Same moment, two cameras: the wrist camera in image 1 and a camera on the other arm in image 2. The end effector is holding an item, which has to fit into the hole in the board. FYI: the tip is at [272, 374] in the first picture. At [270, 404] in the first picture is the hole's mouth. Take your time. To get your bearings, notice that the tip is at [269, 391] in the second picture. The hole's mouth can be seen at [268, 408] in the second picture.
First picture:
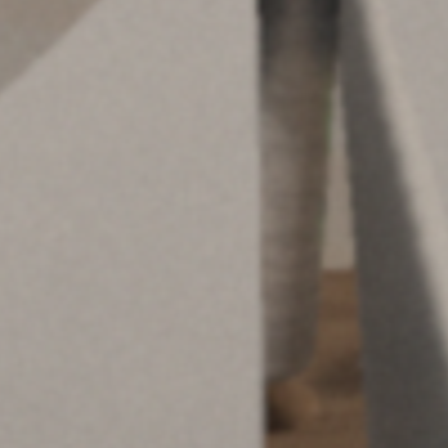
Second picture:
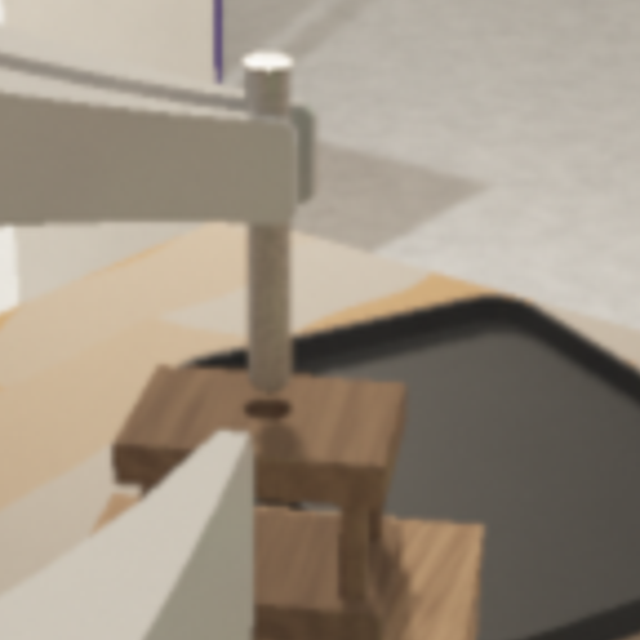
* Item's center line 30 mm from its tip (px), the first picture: [290, 84]
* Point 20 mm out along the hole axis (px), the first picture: [282, 223]
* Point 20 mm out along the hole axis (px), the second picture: [267, 300]
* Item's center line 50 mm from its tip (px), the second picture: [268, 106]
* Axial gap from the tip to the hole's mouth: 3.2 mm
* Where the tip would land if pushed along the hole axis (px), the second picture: [270, 409]
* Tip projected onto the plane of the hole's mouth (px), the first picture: [270, 401]
